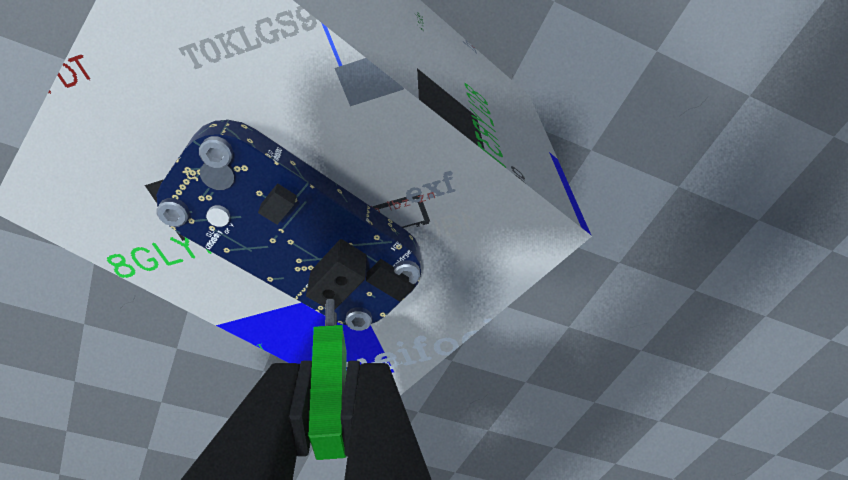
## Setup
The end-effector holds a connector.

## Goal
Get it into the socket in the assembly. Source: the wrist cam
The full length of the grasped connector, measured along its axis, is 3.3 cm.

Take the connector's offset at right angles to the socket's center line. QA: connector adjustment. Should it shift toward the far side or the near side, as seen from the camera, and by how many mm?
Near side, 2 mm
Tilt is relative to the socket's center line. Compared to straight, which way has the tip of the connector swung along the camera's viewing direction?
Toward the camera
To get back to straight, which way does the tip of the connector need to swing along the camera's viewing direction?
Away from the camera
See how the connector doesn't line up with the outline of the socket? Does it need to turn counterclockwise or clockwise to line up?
clockwise
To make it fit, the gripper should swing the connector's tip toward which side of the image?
Right
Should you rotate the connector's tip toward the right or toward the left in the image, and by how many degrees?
Toward the right, 5.4°
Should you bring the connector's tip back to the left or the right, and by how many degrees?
The right, 5.4°
